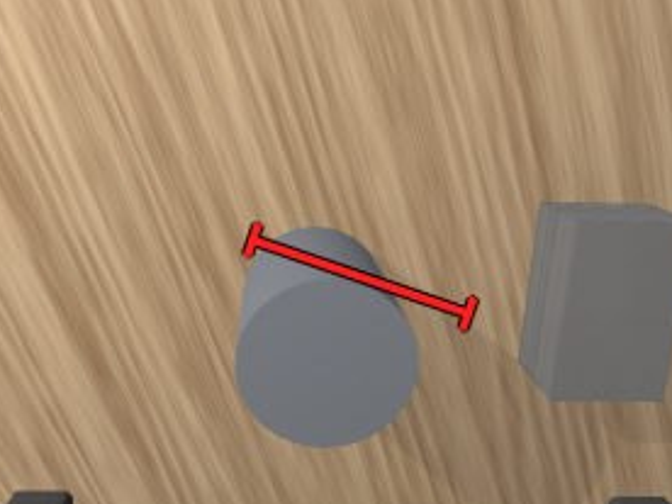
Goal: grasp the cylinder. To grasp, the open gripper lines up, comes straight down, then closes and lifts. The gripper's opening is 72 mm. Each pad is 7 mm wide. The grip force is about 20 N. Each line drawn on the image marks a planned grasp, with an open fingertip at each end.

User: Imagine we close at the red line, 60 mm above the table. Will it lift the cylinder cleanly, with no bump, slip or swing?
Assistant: No
